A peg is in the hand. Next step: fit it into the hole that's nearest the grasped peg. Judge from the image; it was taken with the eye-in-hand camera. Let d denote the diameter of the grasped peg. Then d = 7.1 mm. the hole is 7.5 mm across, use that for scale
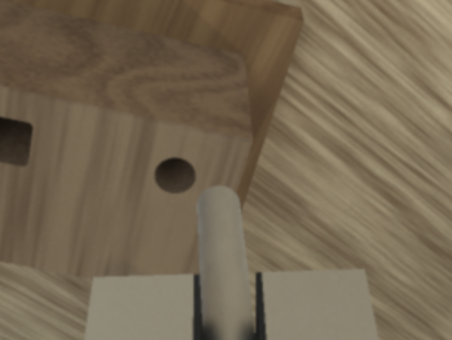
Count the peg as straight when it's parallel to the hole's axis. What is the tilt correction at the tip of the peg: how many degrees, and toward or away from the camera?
4.5° toward the camera
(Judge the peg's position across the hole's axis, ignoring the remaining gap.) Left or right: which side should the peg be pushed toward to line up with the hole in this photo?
left
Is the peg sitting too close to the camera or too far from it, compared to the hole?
Too close
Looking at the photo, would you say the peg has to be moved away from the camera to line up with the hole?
Yes
